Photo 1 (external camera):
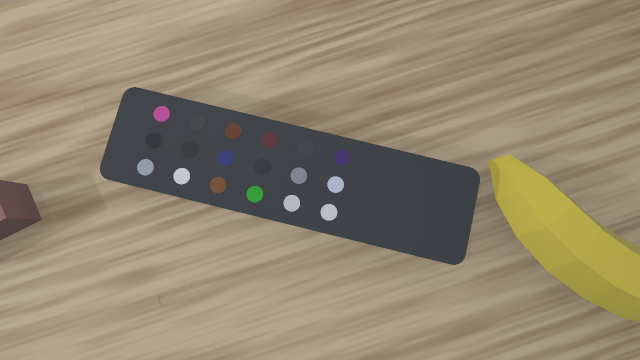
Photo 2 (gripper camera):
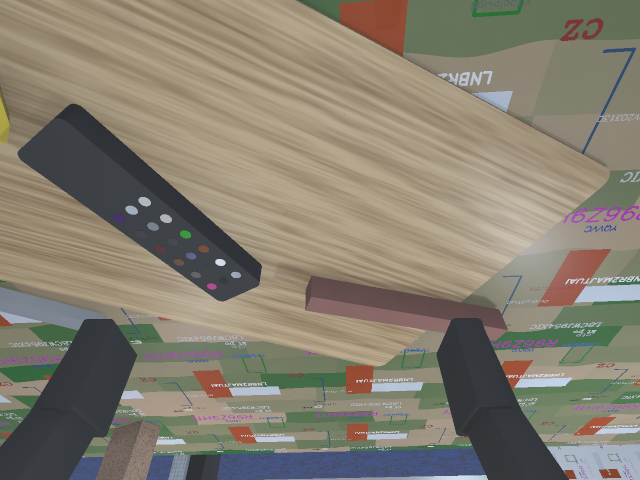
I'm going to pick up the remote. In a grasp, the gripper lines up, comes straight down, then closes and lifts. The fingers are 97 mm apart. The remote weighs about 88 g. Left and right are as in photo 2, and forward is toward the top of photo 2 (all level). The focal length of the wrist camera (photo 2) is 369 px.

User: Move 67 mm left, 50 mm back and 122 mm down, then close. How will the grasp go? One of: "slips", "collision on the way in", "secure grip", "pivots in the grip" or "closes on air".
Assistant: collision on the way in

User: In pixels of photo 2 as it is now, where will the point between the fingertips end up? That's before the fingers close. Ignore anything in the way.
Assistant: (198, 210)

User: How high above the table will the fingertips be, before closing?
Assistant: 8 mm

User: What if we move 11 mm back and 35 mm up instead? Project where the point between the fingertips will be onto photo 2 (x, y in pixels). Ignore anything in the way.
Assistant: (279, 479)

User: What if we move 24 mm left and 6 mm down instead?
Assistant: (210, 322)
